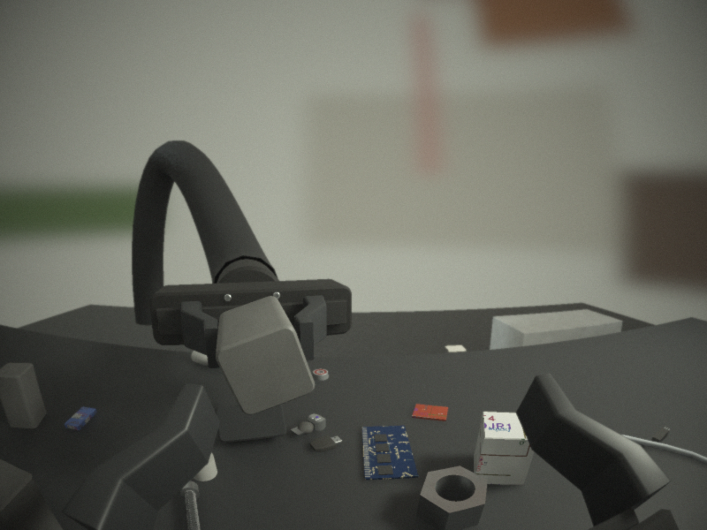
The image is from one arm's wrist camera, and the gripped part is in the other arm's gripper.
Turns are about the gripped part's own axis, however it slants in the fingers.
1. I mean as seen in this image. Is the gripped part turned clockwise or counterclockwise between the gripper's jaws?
Counterclockwise
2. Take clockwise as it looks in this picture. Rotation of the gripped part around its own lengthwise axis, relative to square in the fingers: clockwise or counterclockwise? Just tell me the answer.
Counterclockwise
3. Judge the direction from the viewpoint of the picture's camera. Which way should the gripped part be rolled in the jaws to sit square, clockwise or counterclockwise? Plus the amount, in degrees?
17° clockwise
